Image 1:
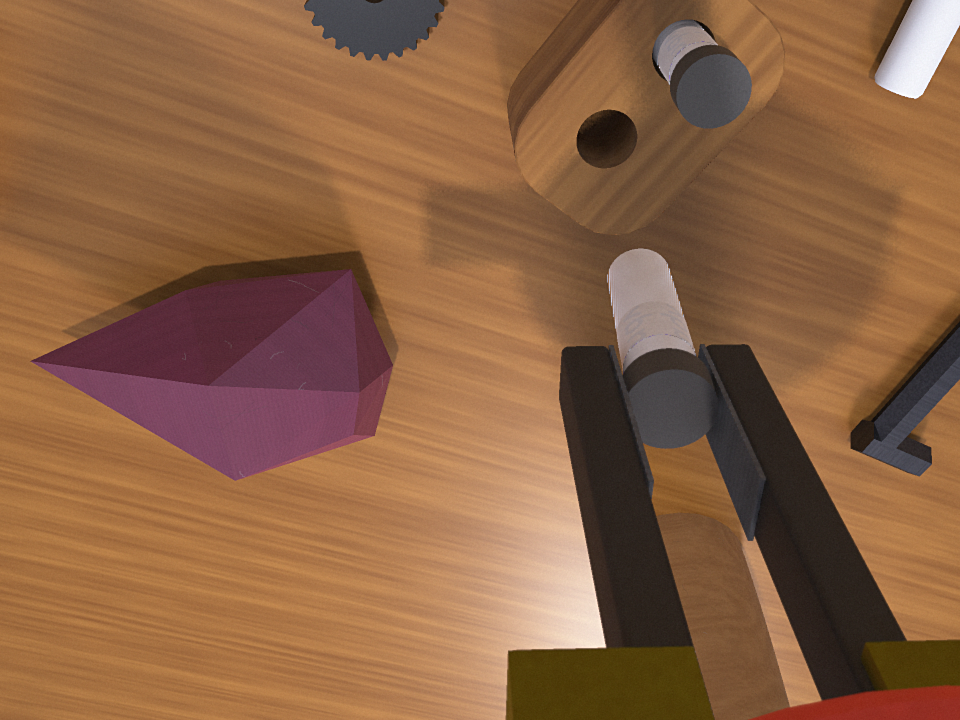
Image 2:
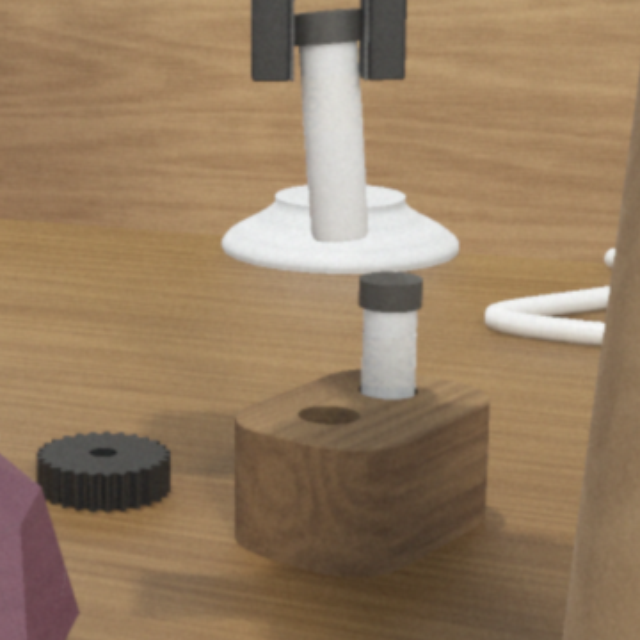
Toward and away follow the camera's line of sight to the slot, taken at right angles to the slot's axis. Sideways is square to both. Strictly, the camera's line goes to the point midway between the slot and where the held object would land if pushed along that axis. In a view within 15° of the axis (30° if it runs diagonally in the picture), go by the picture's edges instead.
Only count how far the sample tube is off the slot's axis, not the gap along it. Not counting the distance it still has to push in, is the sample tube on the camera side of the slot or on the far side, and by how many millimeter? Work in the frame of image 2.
On the camera side, 9.8 mm.
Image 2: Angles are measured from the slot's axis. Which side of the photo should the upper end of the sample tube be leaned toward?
The right.
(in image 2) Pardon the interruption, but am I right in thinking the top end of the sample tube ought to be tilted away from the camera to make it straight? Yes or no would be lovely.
No
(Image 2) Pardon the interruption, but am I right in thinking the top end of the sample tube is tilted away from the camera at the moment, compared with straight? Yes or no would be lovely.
Yes
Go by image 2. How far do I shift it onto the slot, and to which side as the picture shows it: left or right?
1.4 mm to the left
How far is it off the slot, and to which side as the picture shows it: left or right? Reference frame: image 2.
1.4 mm to the right
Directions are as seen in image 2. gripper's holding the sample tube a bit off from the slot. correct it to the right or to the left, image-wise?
to the left
